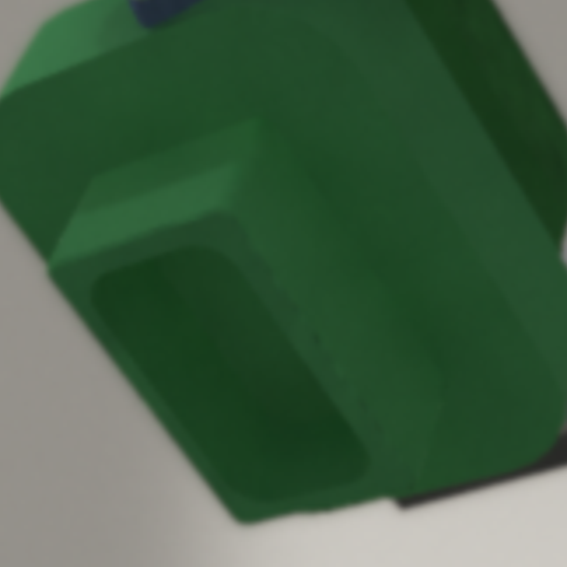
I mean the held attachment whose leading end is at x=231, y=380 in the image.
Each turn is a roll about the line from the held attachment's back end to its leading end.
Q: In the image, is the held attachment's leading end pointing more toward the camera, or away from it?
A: toward
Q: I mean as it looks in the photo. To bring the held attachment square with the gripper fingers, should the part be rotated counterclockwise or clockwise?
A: clockwise
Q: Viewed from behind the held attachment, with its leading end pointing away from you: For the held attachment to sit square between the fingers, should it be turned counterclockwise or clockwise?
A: counterclockwise
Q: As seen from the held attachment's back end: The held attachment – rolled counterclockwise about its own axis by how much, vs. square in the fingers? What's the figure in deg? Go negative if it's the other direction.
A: -12.1
